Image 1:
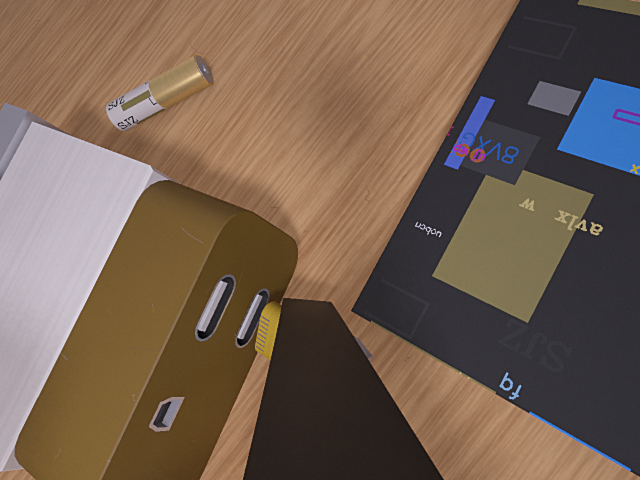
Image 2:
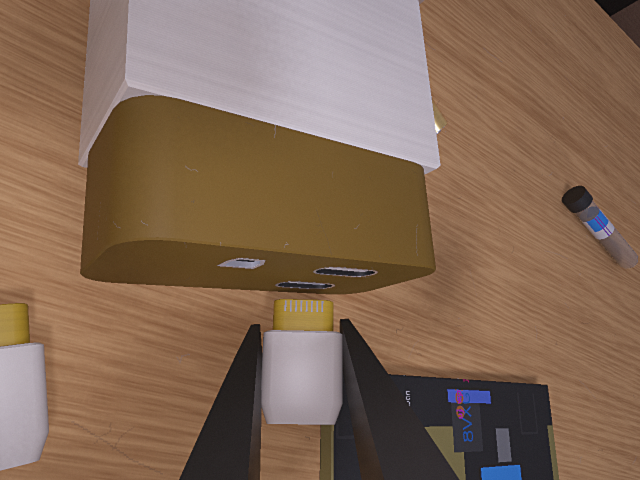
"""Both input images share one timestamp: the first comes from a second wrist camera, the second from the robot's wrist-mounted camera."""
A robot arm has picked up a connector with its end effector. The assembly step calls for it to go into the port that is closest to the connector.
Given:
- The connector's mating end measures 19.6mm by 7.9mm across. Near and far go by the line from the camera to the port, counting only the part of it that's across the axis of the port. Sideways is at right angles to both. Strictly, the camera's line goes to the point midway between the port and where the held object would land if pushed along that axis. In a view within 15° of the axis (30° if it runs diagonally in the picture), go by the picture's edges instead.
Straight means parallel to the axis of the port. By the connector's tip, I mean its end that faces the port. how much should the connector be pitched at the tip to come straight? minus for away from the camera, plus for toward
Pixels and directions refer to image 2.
+3°
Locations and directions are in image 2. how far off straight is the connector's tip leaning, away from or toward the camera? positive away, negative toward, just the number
+3°
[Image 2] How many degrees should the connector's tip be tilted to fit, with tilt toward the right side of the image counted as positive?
-4°
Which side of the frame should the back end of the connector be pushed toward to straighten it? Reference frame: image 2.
Right
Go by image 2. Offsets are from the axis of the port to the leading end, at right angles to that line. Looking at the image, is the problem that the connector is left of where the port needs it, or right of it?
It's left of it.
